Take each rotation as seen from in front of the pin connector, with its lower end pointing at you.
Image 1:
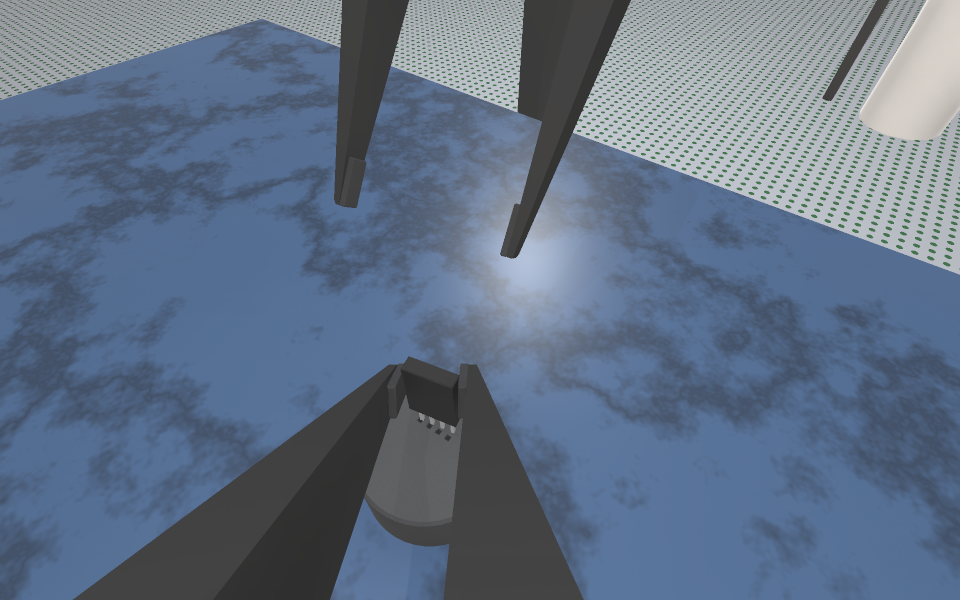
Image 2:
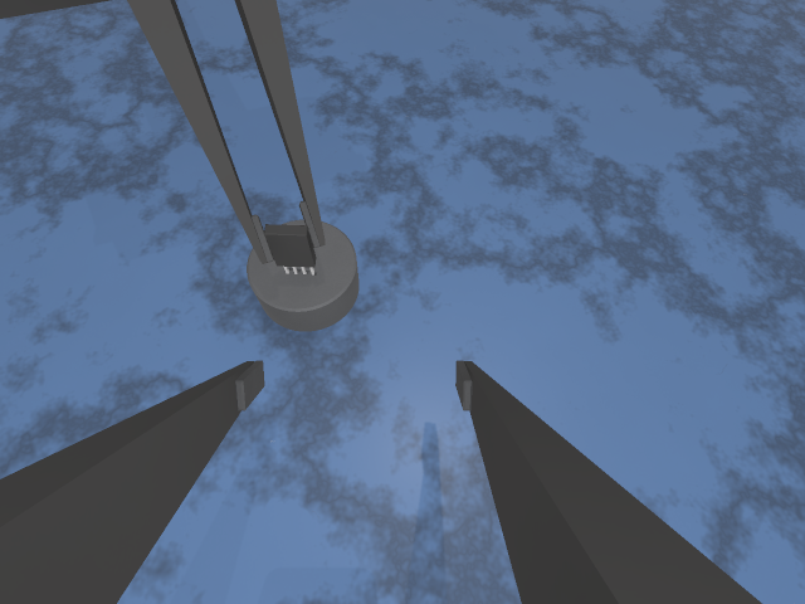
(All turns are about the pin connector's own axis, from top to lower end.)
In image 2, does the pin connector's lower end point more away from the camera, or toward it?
Away
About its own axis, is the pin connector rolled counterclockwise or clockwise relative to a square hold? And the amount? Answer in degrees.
Counterclockwise, 23 degrees
